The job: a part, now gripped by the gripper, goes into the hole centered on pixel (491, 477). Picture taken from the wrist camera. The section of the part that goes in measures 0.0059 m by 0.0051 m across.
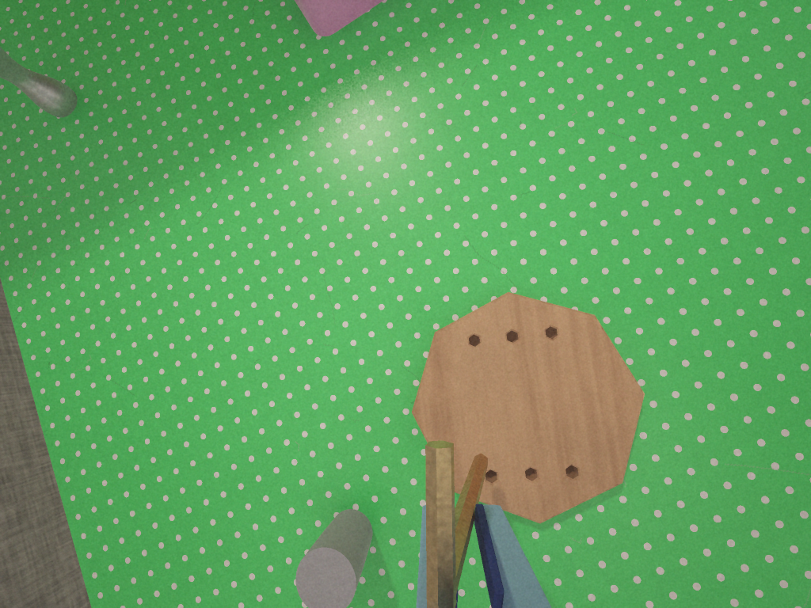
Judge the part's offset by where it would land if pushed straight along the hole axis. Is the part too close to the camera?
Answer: Yes.
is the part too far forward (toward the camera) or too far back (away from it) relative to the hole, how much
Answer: too far forward, 17 mm
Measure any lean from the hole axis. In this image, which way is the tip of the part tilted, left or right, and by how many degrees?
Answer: Right, 10 degrees
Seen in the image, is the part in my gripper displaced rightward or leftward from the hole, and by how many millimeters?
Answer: Leftward, 2 mm
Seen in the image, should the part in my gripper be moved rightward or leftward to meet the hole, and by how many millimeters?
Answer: Rightward, 2 mm
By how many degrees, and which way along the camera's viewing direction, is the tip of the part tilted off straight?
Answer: 3° away from the camera
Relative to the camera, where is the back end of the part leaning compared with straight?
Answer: Toward the camera
